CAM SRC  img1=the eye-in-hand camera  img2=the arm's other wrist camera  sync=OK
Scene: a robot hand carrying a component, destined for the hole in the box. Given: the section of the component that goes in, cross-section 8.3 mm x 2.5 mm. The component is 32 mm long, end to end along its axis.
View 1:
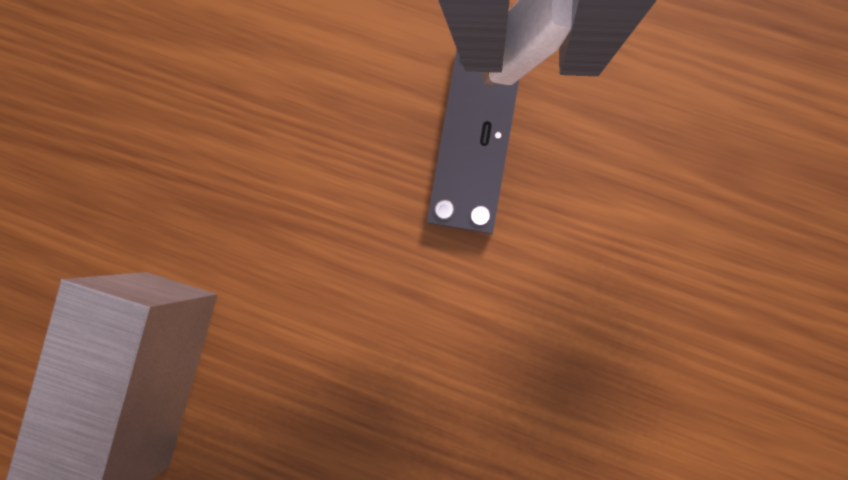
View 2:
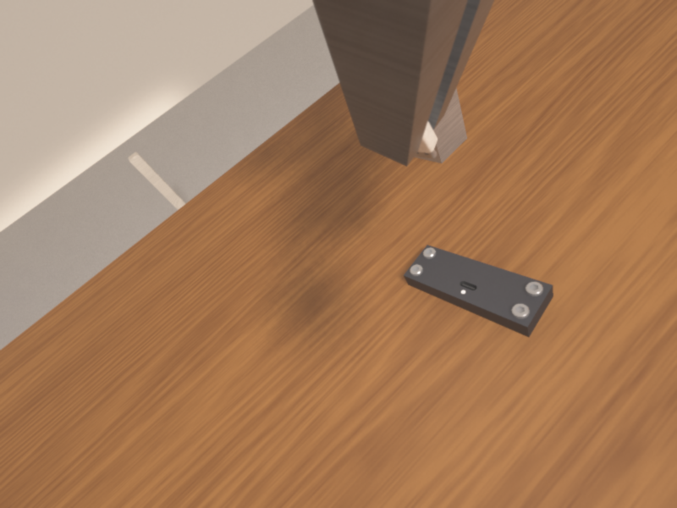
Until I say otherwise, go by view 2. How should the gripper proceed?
Tilt the component's tail end 9° right and 21° farther from the camera, pivoting on its tip. Roll it 6° clockwise, as seen from its tail end. Shift the component 0.6 mm closer to the camera. Then slide it straight in.
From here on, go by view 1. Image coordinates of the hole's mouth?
(485, 133)
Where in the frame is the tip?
(488, 68)
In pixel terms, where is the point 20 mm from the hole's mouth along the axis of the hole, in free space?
(486, 121)
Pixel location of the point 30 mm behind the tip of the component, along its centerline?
(557, 6)
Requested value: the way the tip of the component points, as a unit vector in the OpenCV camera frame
[-0.30, 0.07, 0.95]
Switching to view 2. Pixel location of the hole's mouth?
(468, 285)
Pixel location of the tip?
(426, 154)
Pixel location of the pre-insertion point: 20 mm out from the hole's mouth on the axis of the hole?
(460, 260)
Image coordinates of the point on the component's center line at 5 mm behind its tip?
(421, 147)
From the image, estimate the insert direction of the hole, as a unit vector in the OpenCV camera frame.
[0.42, 0.63, 0.65]
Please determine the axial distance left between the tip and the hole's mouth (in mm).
79.5 mm
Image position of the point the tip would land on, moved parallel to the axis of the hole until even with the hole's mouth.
(467, 284)
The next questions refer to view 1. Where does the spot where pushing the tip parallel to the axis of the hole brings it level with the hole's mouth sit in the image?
(484, 135)
